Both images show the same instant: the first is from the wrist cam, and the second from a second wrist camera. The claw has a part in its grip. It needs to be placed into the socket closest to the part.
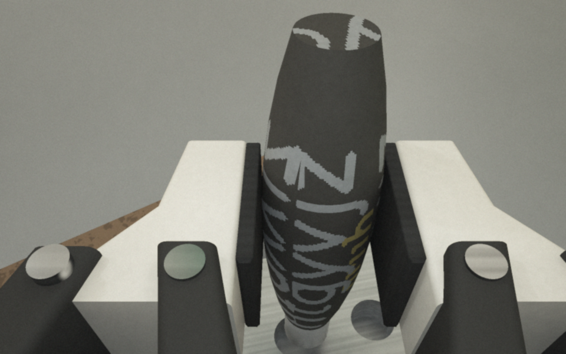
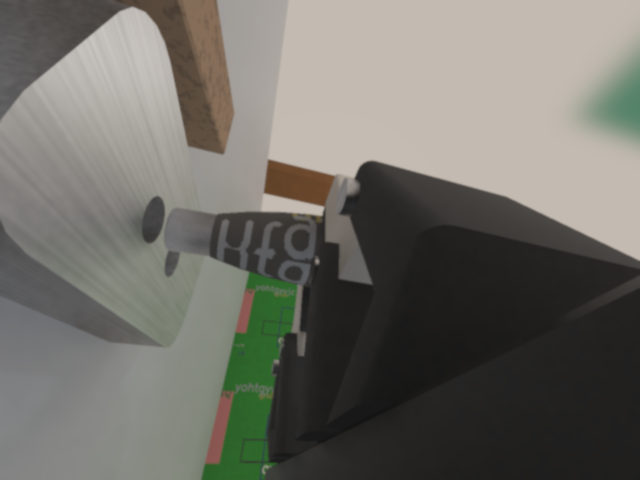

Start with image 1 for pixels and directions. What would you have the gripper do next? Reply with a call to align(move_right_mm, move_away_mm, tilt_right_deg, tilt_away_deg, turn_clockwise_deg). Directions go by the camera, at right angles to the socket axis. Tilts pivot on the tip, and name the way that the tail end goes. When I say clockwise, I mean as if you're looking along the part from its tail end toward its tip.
align(-2.2, -0.5, -1, -3, 0)
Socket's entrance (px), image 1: x=296, y=335
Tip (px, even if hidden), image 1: x=306, y=328
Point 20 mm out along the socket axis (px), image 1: x=298, y=292
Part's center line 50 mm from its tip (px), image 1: x=323, y=164
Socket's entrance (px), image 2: x=154, y=219
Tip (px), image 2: x=172, y=228
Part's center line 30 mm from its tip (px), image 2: x=301, y=248
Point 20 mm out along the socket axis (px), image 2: x=248, y=237
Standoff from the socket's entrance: 3.2 mm
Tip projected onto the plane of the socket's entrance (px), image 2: x=156, y=226
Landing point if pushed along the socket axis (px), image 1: x=305, y=334
